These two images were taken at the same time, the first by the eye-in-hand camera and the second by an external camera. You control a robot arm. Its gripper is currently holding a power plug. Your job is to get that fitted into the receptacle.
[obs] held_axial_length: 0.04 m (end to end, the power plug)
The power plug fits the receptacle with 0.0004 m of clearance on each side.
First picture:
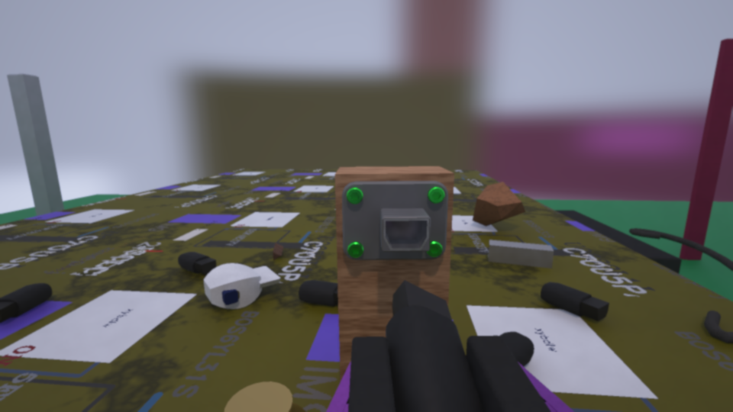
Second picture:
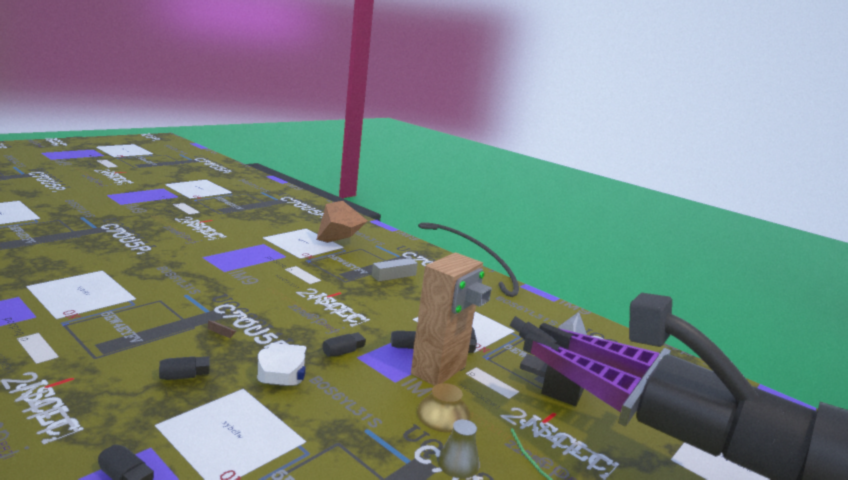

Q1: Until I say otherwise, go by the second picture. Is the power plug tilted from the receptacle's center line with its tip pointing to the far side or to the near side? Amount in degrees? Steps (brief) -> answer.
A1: If it were straight, the power plug would be seen about 70° from end-on
It's seen about 76° from end-on
Its tail end leans 76 - 70 = 6° to the far side, so its tip points to the near side
Answer: Near side, 6°
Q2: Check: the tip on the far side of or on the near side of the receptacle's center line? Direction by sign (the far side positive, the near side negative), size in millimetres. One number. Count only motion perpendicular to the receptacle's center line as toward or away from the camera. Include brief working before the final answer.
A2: The second picture: tip at [513, 321], receptacle at [485, 297]
The first picture: tip at [415, 301], receptacle at [406, 234]
Let g be the gap along the axis, d the offset away from the second picture's camera, and s the offset downward in the second picture
s ≈ 10.6 mm
In the second picture it looks 30.0 mm out along the axis: 0.92 g + 0.4 d = 30.0
In the first picture it looks -4.9 mm across the axis (right is positive): 0.65 d - 0.76 s = -4.9
Solving: g = 30.5 mm, d = 4.9 mm
Answer: 4.9
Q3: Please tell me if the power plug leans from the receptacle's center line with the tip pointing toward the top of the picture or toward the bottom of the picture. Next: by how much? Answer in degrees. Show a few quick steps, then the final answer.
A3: Tip at [513, 321]
10 mm back along its center line: [523, 328]
If it were straight, that would be at [523, 325]
The difference has a component of 2.4 px toward the bottom of the picture
At about 1.16 px/mm, that's 2.4 / 1.16 = 2.1 mm
Its tail end leans asin(2.1 / 10) = 12° that way, so its tip points toward the top of the picture
Answer: Up, 12°
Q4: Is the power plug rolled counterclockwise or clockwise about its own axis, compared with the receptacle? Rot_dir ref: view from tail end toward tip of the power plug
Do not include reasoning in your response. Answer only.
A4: Clockwise
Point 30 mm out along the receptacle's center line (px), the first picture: [418, 264]
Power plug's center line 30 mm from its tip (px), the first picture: [433, 393]
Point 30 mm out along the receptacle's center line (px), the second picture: [515, 309]
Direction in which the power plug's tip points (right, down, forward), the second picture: [-0.75, -0.49, 0.44]
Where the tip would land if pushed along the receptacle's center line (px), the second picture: [483, 309]
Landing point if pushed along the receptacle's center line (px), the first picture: [404, 263]
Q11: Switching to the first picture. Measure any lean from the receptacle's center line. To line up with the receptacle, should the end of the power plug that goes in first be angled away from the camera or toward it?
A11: away
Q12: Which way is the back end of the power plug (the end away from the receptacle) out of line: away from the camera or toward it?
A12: Away from the camera
